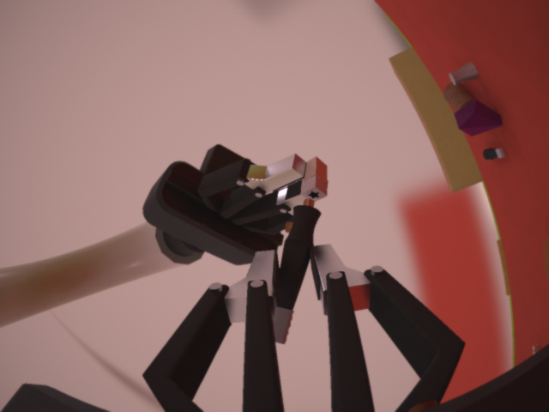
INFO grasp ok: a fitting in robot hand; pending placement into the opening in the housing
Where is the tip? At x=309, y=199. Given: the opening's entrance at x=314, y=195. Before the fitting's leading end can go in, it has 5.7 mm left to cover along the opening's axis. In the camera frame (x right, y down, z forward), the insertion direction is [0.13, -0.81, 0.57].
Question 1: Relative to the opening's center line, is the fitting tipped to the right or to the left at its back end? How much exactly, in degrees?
9° left

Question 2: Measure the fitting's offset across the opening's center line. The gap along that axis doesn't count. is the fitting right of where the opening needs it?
no

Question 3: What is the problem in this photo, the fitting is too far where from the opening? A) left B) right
A

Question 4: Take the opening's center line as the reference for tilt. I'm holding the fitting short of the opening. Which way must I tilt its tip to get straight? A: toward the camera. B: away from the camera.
B

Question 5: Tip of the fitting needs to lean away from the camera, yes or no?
Yes

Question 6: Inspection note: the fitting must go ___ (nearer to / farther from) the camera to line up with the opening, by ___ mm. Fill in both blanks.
Farther from, 3 mm

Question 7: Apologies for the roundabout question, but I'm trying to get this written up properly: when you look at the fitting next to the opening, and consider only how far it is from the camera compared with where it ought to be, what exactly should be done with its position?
Move it farther from the camera

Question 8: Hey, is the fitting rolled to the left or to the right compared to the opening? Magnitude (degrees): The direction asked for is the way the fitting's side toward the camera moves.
Hard to tell from this view: probably between 14° right and 51° right. A closer look or another angle would help.
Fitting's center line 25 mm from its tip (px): x=299, y=245
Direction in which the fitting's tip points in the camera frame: [0.26, -0.88, 0.41]
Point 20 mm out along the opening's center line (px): x=312, y=226
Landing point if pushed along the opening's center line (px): x=310, y=191
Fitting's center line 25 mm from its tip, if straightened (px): x=306, y=242
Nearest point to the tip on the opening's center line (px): x=313, y=203
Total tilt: 12°
